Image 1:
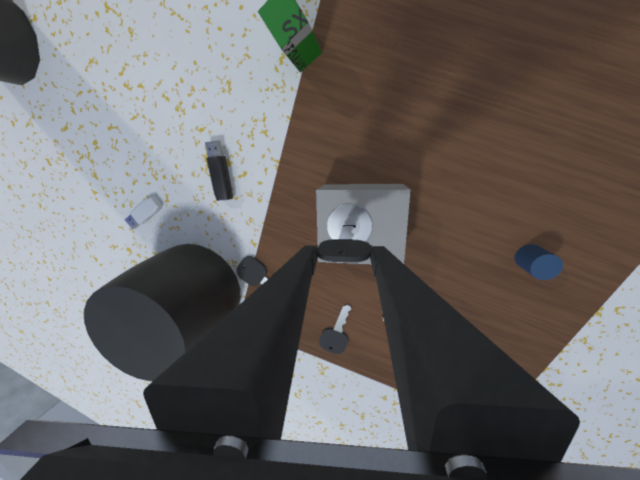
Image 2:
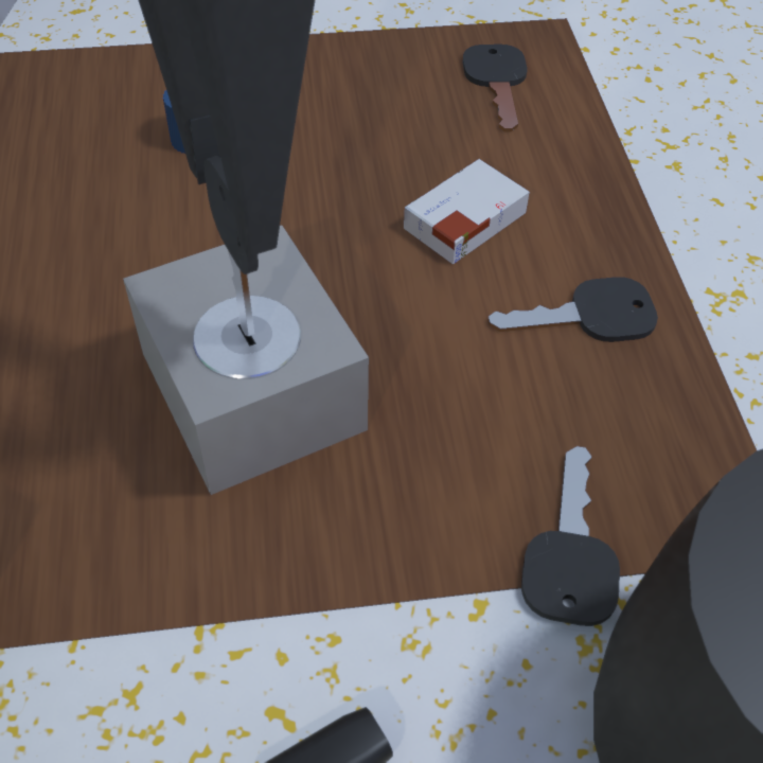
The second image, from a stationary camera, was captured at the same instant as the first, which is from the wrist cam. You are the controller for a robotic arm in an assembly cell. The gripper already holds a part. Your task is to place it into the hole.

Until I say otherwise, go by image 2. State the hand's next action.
It's lined up and straight, so slide it straight in.
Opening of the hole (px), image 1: [349, 226]
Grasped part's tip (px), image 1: [349, 227]
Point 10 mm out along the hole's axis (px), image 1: [348, 230]
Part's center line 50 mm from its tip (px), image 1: [343, 253]
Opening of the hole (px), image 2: [246, 334]
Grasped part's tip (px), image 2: [246, 331]
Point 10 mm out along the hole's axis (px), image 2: [243, 311]
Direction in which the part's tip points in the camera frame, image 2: [-0.02, 0.62, 0.78]
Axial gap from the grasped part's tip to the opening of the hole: 1.4 mm
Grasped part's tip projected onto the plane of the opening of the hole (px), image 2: [247, 334]
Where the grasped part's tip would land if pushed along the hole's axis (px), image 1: [349, 226]
